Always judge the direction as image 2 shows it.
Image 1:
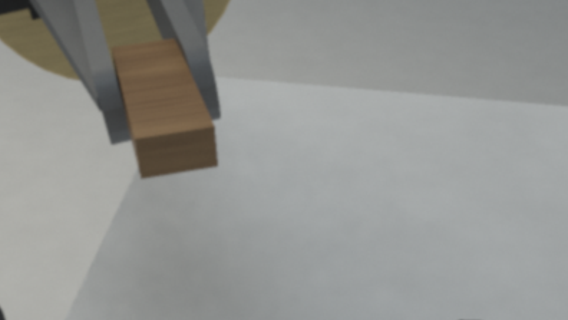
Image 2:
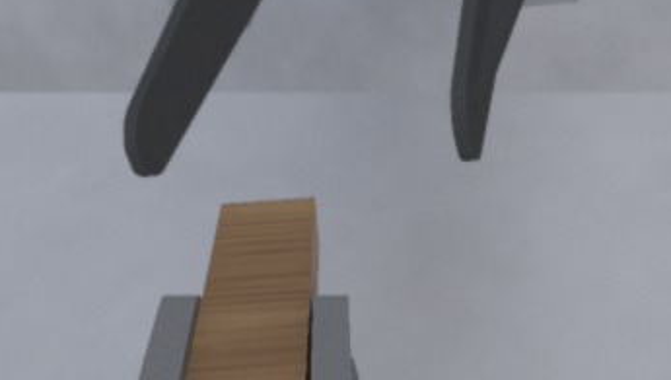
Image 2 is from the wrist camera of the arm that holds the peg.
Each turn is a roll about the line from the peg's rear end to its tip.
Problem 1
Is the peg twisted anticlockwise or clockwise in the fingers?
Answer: anticlockwise
